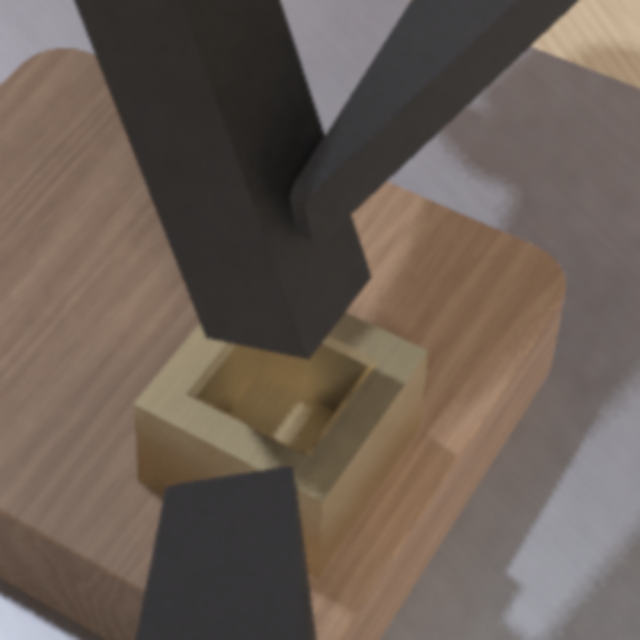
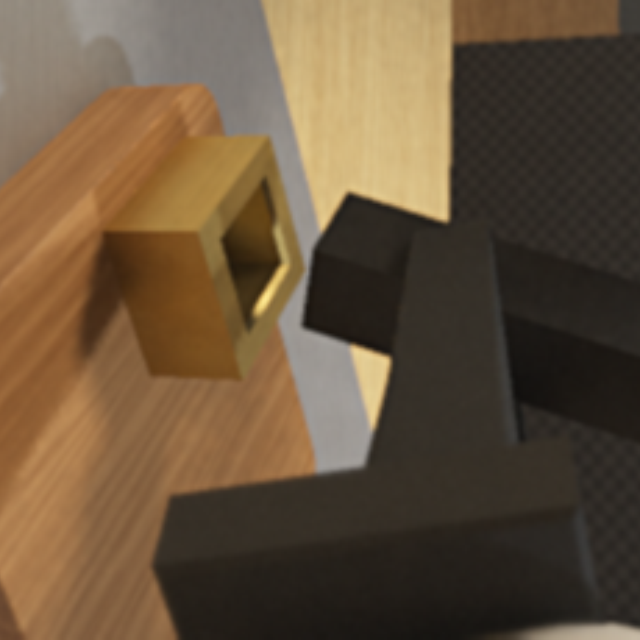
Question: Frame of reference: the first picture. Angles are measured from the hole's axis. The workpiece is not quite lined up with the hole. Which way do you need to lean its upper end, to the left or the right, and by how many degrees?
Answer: To the right, 18°

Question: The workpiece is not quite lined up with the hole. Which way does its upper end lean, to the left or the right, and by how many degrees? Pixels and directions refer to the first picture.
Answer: To the left, 18°

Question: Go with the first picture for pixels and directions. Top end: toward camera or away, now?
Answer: away

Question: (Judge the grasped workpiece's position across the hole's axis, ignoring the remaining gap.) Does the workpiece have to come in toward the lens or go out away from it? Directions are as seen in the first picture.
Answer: in

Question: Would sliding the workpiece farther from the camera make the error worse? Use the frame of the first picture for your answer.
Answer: Yes

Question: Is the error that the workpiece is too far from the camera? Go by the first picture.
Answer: Yes
